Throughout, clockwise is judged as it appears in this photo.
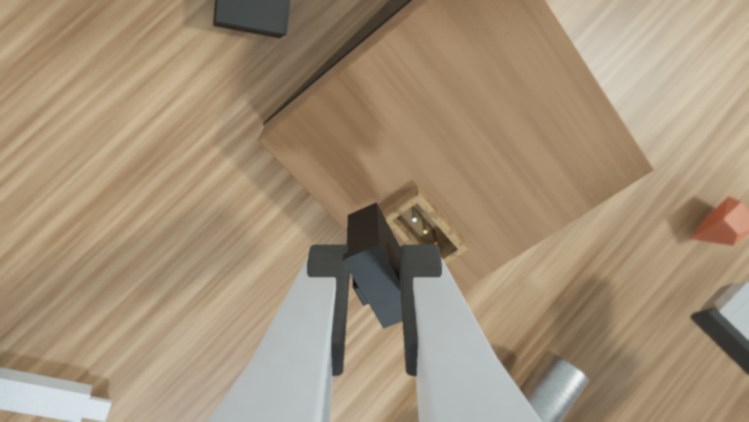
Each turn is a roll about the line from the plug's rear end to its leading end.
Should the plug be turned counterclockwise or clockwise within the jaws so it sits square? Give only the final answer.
clockwise
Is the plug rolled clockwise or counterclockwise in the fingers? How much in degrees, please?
25° counterclockwise
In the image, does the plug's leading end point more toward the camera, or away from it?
away
